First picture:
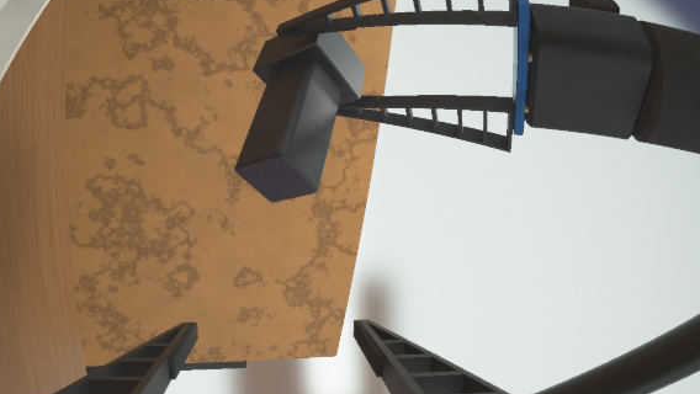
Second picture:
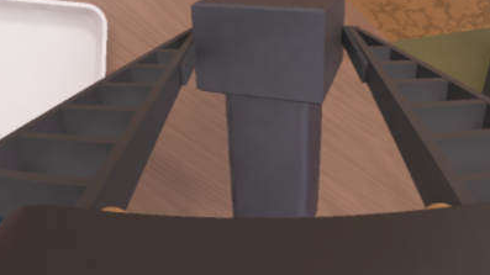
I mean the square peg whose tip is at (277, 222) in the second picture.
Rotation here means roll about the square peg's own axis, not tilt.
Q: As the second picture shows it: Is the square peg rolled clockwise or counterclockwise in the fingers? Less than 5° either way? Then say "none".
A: clockwise
